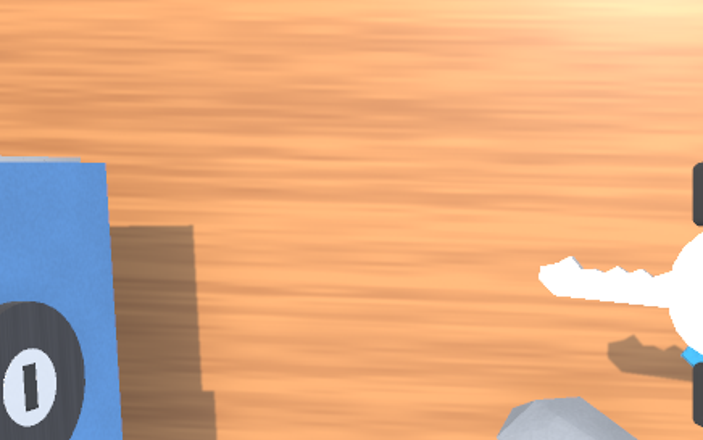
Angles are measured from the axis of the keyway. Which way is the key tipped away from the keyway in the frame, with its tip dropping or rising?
rising

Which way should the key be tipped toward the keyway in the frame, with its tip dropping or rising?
dropping

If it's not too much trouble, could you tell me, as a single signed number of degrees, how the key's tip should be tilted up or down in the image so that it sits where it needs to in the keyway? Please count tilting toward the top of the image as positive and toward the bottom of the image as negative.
-7°

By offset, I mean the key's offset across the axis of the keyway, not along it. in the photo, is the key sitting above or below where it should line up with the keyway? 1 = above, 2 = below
1

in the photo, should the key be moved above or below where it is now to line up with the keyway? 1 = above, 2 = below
2

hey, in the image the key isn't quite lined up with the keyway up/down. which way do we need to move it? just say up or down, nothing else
down

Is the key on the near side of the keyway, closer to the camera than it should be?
No

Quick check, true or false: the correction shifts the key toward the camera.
True

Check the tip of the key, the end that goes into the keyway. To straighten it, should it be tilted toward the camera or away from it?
Toward the camera
